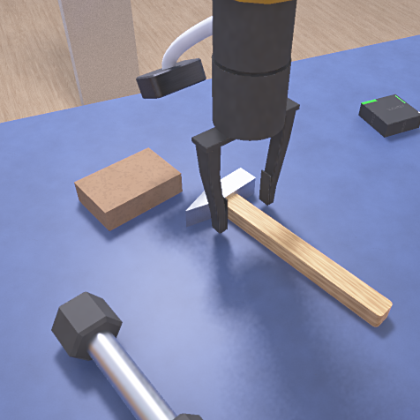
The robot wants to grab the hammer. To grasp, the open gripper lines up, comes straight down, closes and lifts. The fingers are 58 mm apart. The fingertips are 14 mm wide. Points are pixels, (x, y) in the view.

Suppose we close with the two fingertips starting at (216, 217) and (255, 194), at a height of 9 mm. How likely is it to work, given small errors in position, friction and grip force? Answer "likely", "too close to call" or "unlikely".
too close to call
